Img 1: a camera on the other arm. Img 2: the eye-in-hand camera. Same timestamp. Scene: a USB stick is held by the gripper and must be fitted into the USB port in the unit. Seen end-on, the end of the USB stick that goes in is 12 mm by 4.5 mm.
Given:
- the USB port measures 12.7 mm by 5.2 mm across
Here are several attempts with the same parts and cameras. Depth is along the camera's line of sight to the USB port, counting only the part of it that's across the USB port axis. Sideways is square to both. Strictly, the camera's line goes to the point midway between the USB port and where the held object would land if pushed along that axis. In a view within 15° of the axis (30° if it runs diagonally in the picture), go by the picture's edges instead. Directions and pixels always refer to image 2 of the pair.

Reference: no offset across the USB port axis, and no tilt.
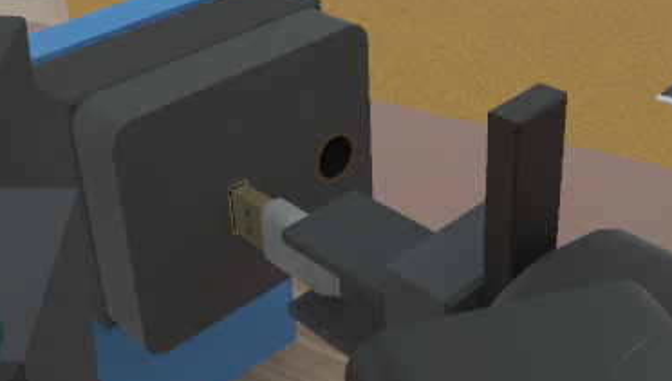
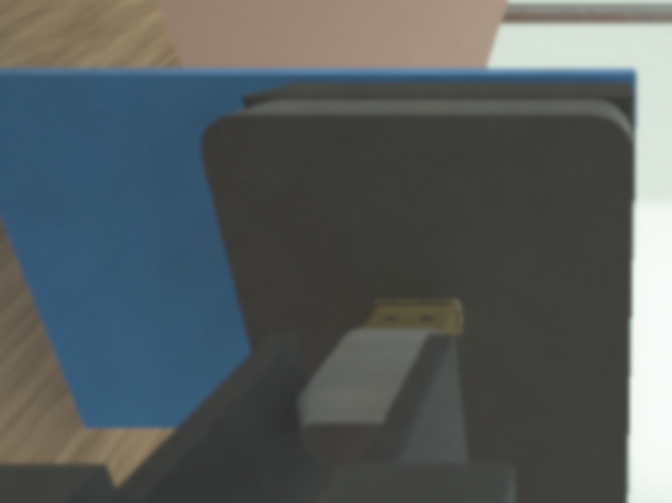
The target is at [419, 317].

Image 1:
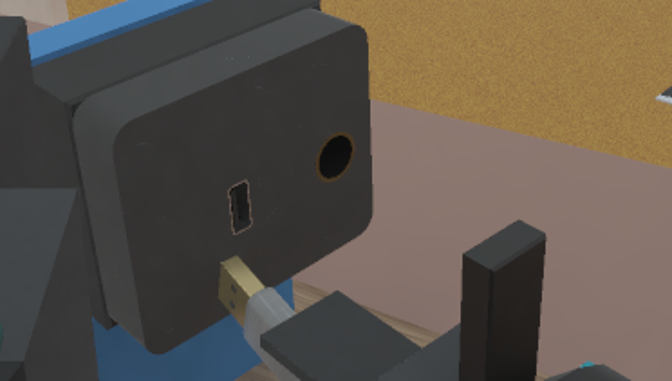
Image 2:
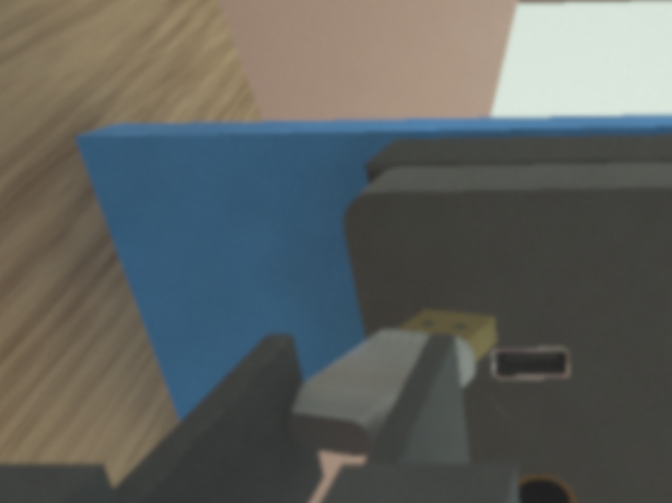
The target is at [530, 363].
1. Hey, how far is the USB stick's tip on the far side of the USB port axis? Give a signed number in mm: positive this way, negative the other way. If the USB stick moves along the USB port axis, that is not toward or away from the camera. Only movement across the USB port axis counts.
-7.3
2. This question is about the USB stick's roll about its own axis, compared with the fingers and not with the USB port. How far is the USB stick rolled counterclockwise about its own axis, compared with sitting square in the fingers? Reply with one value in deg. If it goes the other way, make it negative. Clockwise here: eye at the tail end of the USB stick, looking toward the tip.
-0.5
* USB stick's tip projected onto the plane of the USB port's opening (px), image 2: [468, 306]

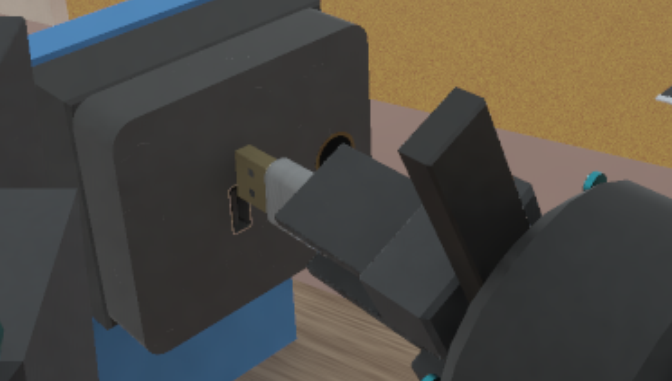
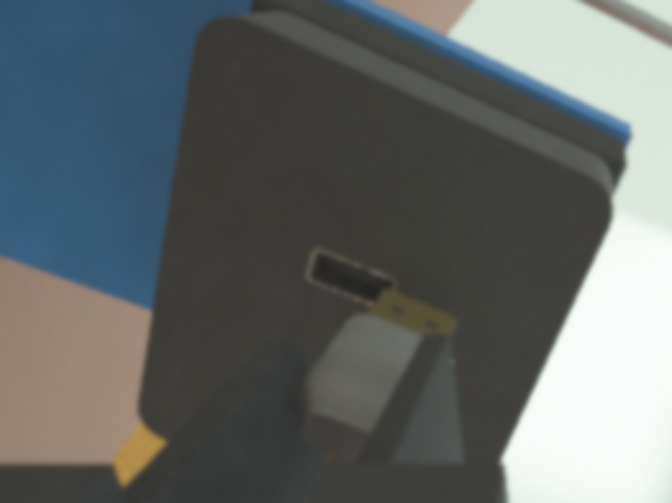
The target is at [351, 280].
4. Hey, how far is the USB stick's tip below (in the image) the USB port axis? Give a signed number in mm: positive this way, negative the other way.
+4.7
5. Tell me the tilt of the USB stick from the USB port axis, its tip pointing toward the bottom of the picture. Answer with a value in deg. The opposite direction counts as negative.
0.0
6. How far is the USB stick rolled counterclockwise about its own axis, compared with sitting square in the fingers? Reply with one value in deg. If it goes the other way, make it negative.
-26.2
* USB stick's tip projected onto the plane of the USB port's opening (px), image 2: [422, 307]

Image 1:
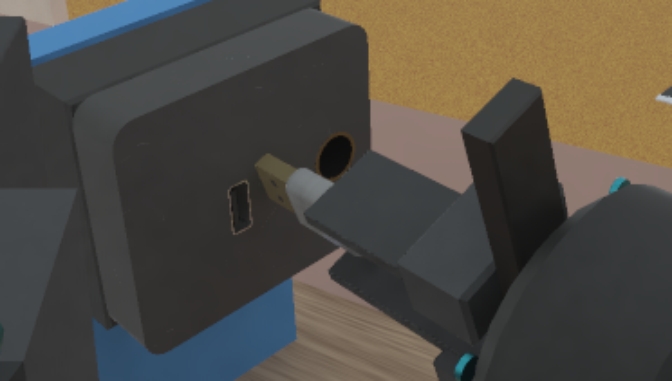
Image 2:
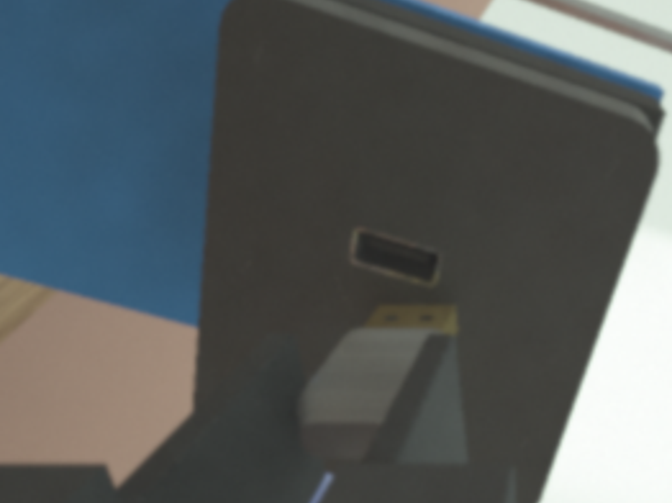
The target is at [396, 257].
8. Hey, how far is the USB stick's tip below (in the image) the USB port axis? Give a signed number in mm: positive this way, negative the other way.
+9.6
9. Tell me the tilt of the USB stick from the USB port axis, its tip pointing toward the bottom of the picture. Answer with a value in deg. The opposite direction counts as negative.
-0.1
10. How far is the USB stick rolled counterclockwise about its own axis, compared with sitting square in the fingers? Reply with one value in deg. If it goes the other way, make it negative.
0.0
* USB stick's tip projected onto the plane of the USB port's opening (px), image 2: [420, 315]
